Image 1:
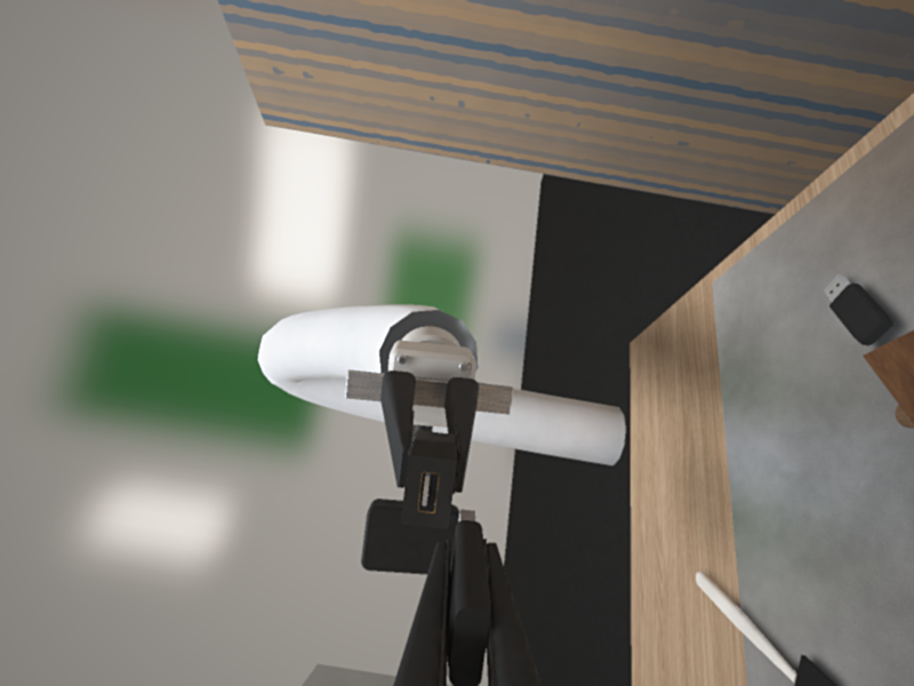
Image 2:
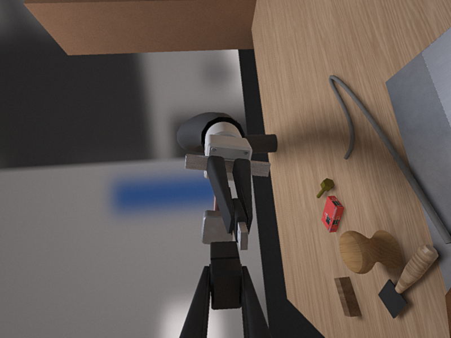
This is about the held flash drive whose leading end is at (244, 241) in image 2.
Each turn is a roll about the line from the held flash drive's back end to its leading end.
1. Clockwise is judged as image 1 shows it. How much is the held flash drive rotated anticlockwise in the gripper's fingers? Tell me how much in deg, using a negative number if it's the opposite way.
-7
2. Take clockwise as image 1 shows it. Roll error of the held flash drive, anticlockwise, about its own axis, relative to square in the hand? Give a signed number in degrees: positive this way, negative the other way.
-7
